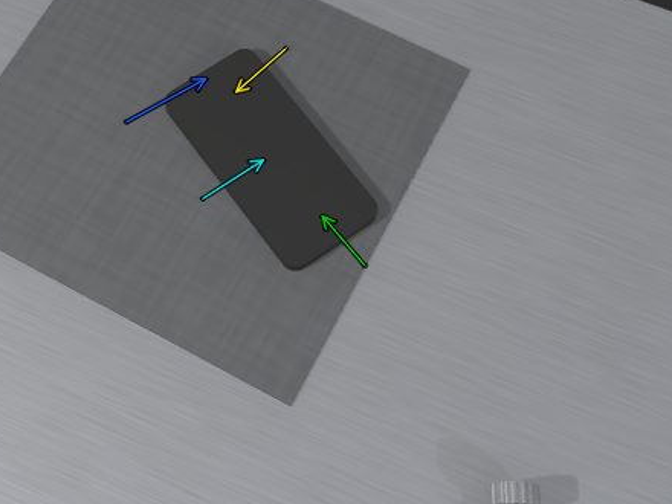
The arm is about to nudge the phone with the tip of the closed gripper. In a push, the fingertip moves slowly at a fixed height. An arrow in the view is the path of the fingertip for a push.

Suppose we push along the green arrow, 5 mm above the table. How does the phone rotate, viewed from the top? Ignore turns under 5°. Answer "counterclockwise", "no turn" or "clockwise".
no turn
